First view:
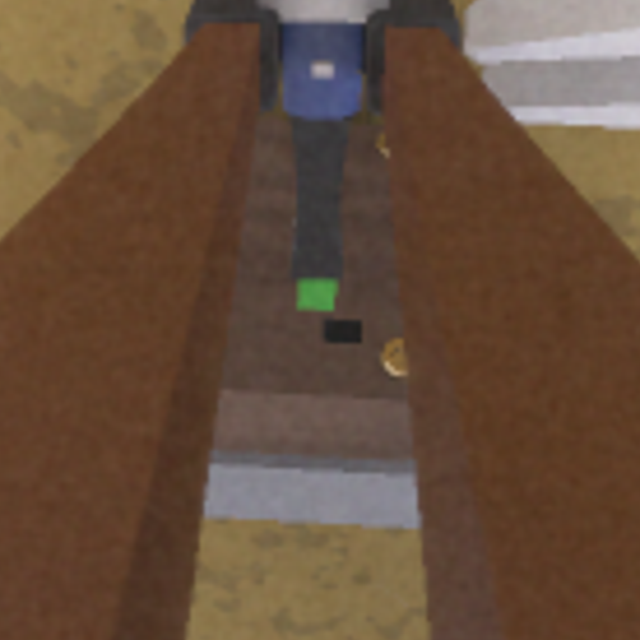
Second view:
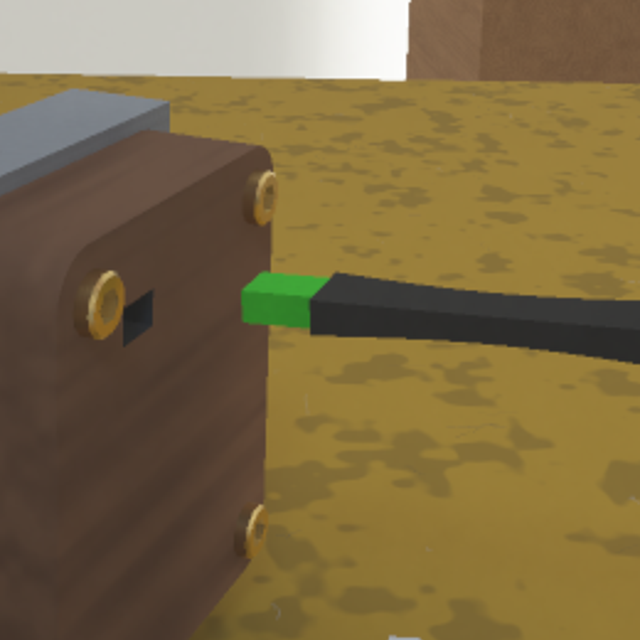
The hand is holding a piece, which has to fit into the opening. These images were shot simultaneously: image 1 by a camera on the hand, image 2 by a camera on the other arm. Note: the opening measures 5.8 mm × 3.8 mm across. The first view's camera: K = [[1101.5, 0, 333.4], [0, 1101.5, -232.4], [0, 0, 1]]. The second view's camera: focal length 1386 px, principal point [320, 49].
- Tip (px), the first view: [316, 299]
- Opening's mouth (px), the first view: [342, 331]
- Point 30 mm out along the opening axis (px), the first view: [358, 186]
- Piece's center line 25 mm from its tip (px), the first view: [319, 184]
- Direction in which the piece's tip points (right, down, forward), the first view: [-0.02, 0.85, 0.53]
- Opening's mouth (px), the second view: [138, 317]
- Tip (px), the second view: [251, 296]
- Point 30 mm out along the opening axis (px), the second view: [448, 378]
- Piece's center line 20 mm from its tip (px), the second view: [461, 315]
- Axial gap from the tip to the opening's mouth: 9.5 mm
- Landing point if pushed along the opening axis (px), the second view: [160, 280]
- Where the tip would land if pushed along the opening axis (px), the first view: [312, 343]
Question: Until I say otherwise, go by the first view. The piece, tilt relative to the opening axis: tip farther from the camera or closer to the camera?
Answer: Farther
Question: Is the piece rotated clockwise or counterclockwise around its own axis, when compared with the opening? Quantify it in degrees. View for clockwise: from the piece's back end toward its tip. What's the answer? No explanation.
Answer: 1° counterclockwise
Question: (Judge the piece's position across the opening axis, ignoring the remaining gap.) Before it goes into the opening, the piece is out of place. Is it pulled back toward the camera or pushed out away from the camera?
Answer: Pulled back
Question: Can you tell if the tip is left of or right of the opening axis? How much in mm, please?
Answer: 4.2 mm left
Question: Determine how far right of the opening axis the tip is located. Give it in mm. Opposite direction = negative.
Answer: -4.2
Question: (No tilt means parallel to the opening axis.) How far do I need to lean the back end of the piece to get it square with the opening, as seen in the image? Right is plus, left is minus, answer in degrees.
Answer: 2°
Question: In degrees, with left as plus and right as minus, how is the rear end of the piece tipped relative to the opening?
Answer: +2°
